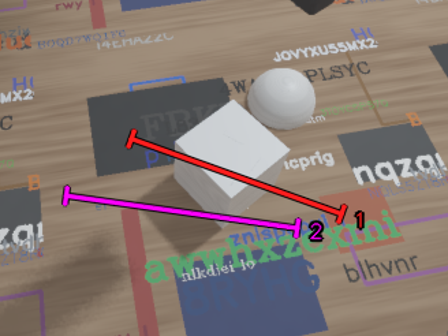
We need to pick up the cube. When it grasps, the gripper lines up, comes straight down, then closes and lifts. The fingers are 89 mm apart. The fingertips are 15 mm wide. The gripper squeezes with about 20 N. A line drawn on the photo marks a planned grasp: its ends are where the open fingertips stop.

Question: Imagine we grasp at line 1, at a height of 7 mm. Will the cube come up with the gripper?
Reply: Yes.
